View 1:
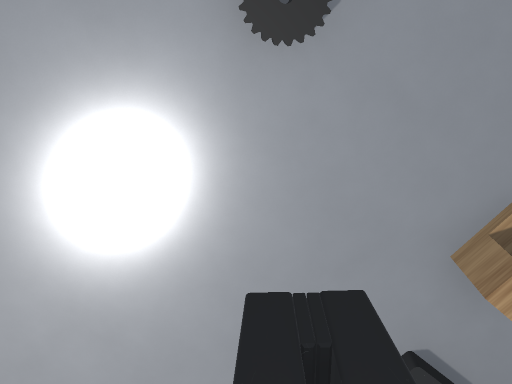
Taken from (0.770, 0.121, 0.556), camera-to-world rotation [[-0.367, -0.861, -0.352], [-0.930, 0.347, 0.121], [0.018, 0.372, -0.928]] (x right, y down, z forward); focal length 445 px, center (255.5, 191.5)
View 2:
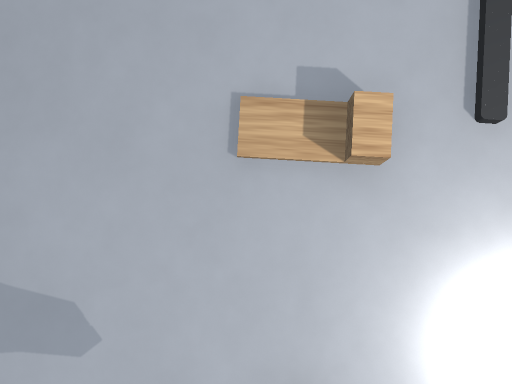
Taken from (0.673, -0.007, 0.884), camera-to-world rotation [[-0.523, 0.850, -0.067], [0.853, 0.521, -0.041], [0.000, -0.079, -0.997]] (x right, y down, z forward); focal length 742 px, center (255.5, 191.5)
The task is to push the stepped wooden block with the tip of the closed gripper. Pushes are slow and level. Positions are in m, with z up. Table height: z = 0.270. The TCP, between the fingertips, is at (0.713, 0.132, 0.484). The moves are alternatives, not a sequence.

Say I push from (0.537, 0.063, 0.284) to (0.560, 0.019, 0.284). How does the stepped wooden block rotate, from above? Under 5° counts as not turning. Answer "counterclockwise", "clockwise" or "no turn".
clockwise

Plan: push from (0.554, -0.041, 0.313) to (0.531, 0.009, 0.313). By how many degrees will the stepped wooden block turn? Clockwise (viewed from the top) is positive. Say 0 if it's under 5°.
23

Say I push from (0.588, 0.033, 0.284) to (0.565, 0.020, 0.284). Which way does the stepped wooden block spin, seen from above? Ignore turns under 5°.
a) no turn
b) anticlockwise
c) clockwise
b

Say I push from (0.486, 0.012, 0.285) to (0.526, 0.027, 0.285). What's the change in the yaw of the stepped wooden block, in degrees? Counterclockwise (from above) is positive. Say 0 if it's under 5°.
-14

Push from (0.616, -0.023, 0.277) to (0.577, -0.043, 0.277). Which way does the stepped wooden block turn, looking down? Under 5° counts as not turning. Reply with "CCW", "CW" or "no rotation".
CW

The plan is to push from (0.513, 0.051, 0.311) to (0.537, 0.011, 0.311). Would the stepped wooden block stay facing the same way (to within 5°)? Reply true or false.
false

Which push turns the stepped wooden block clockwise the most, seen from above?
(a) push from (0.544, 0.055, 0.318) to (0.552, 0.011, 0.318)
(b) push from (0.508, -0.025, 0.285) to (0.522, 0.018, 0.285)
(b)
